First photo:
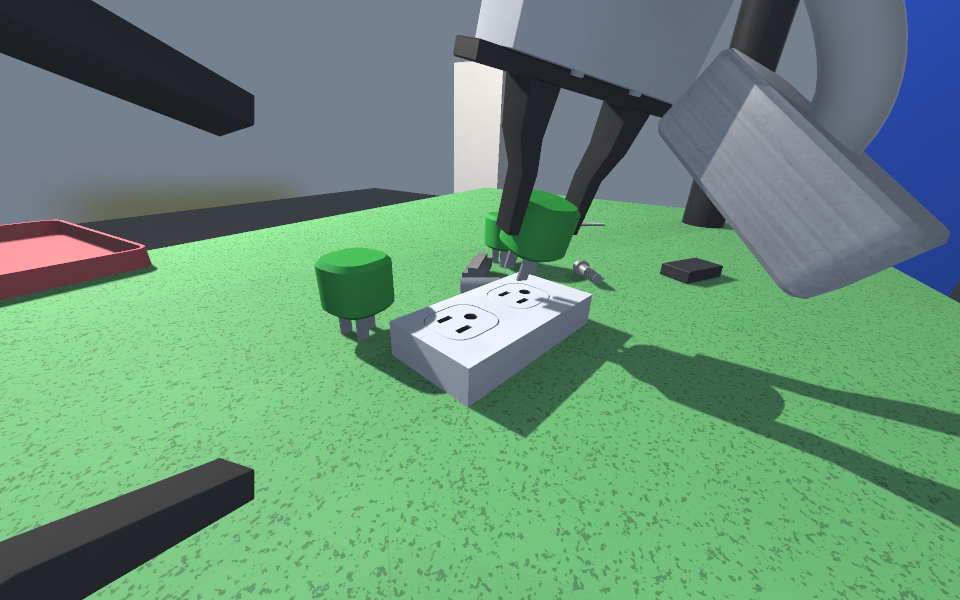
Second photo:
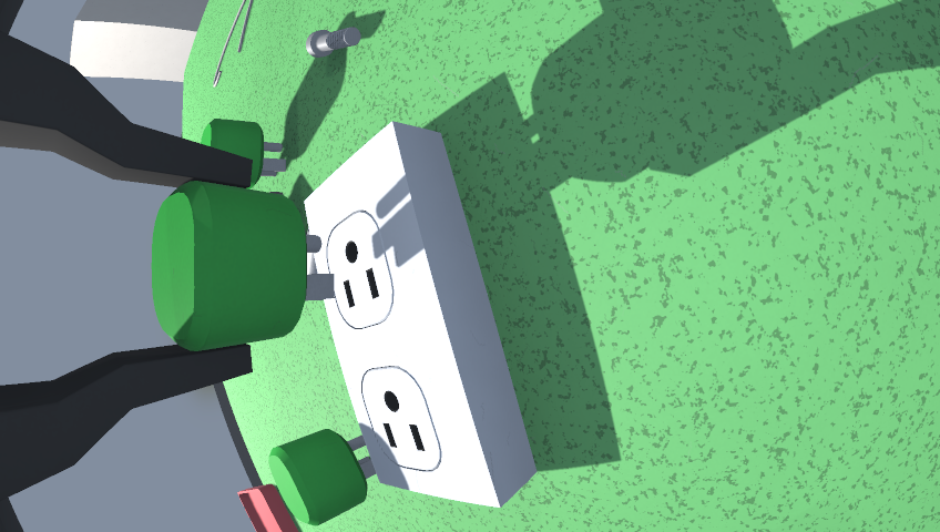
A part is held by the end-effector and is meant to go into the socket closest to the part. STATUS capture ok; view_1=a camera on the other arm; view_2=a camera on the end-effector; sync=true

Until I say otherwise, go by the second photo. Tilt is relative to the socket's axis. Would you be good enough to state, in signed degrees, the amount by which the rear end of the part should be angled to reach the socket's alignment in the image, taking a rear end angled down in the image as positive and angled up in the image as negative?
+4°
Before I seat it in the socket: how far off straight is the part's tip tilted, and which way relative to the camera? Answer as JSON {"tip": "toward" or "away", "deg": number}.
{"tip": "away", "deg": 14}
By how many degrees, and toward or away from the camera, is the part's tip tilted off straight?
14 degrees, away from the camera.
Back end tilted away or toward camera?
toward
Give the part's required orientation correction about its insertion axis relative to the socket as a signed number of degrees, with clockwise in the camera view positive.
-17°
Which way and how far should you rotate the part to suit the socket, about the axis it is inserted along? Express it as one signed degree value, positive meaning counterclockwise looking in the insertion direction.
+17°
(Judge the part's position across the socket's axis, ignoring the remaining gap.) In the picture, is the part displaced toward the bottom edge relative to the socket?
No
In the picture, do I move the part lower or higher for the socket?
Move it lower in the picture.
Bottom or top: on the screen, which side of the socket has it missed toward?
top
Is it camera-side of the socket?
No.
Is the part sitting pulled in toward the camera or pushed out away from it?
Pushed out away from the camera, 1.5 mm.
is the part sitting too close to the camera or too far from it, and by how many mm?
too far from the camera, 1.5 mm
